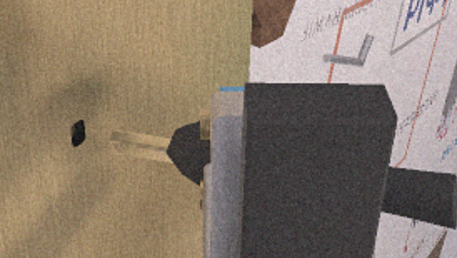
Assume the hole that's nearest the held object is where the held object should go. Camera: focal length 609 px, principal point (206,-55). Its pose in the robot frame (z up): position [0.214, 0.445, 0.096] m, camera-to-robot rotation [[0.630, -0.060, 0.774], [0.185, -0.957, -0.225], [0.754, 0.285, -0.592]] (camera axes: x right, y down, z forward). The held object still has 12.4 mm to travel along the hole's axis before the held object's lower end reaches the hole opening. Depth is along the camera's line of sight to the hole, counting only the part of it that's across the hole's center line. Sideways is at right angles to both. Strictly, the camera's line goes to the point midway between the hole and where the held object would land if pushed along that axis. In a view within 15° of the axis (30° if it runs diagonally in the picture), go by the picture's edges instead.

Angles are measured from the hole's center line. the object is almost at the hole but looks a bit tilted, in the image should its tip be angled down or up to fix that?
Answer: its tip should be angled up.
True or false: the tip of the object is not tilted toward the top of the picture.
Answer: True
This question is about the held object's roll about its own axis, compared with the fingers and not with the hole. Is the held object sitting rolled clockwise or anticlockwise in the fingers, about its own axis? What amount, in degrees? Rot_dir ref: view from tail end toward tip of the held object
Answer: Anticlockwise, 22.3°
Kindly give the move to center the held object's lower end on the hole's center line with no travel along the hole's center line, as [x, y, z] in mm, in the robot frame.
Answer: [-1.0, -4.1, 0.0]
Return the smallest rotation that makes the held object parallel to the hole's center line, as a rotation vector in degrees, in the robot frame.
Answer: [16, -11, 0]
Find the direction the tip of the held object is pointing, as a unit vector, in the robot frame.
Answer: [-0.19, -0.28, -0.94]
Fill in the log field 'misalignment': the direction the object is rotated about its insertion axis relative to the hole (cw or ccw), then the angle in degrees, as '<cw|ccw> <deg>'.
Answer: ccw 24.0
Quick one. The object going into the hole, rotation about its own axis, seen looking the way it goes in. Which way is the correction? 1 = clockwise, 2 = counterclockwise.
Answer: 1
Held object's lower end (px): (117,141)
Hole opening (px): (78,133)
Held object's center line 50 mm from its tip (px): (324,178)
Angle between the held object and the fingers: 65.0°
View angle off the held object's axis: 55.2°
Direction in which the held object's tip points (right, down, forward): [-0.88, 0.01, 0.47]
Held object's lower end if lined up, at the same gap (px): (111,158)
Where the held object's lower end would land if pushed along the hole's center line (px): (83,117)
